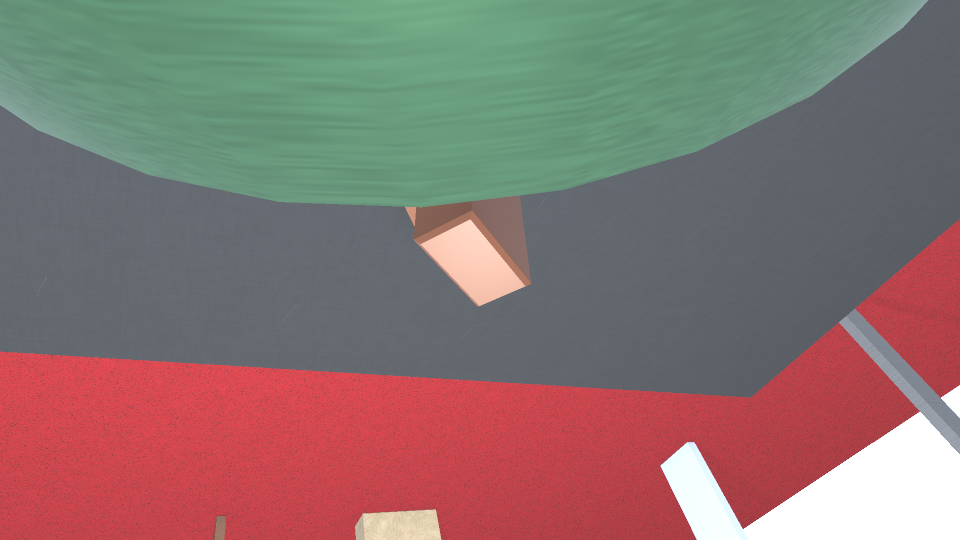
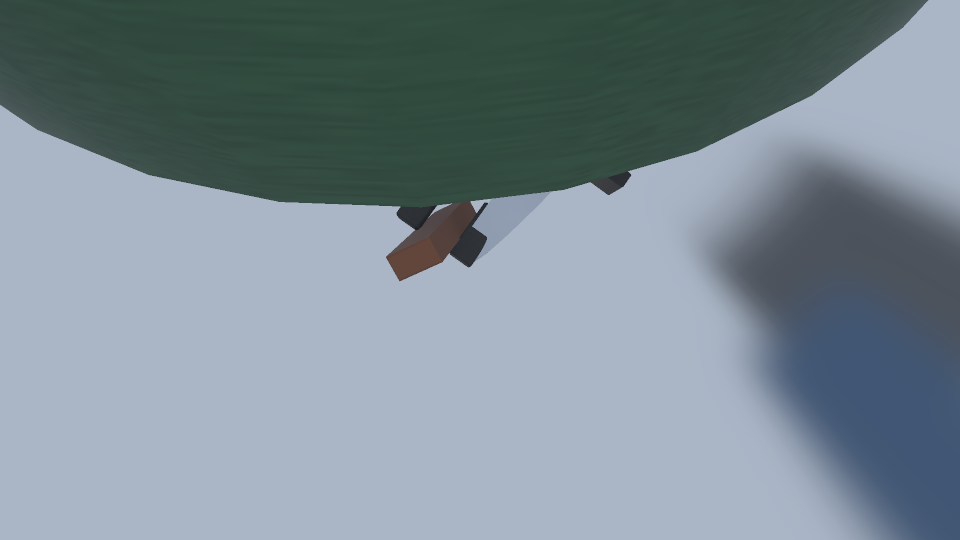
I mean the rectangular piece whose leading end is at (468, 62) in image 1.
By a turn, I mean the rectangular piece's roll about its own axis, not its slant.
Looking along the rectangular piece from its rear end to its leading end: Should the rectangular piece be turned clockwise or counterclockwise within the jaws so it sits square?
clockwise
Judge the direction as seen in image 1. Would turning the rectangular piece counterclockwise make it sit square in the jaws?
no
